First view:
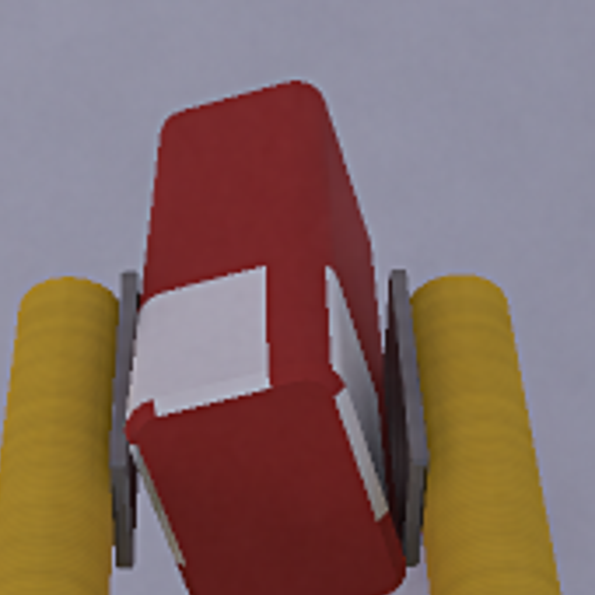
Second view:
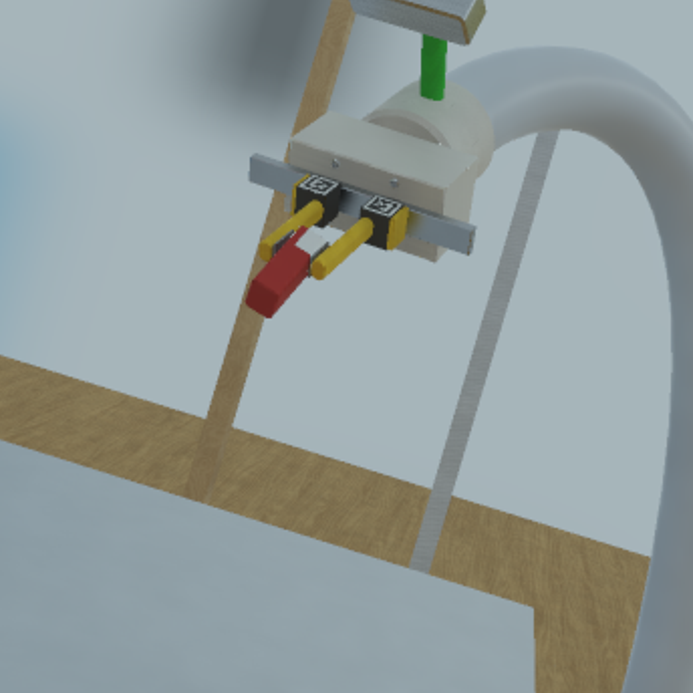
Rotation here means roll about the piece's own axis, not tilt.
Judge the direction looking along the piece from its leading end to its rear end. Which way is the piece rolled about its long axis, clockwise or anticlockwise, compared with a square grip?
clockwise
